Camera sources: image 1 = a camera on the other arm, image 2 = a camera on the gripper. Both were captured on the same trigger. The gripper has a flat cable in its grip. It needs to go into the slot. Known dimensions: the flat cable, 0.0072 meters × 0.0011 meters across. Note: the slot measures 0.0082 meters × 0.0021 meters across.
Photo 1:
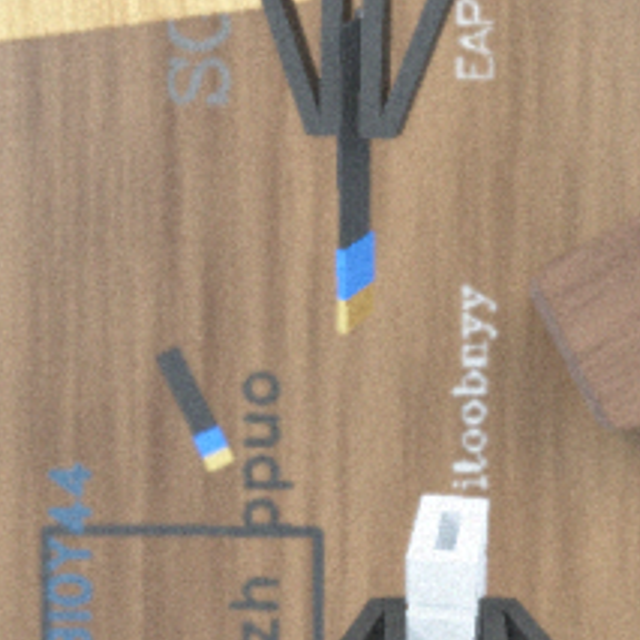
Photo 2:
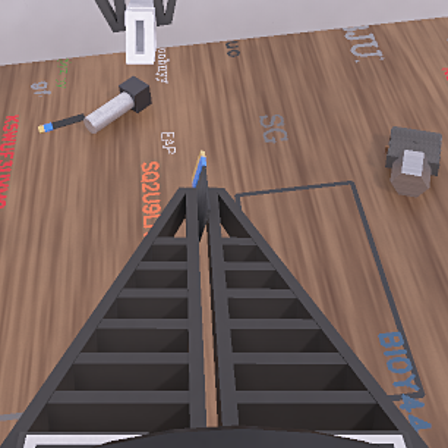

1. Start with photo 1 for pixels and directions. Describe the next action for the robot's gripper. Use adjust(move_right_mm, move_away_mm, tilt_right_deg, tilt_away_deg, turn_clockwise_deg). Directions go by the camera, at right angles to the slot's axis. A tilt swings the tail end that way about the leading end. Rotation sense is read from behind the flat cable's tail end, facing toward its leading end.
adjust(10.2, -31.0, 0, 0, -17)
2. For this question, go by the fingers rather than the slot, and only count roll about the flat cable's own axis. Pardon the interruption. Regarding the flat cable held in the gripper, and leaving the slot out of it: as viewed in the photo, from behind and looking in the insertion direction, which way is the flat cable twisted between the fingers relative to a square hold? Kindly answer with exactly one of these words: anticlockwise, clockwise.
clockwise
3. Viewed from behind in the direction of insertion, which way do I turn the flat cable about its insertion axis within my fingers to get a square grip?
Anticlockwise
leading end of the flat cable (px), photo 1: (356, 321)
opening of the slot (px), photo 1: (448, 528)
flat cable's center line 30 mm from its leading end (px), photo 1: (352, 64)
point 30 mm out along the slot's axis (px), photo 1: (455, 247)
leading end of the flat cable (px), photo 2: (198, 164)
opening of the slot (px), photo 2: (139, 37)
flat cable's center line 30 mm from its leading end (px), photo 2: (203, 216)
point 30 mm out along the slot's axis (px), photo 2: (132, 64)
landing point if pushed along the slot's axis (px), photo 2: (197, 150)
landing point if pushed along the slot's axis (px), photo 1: (357, 398)
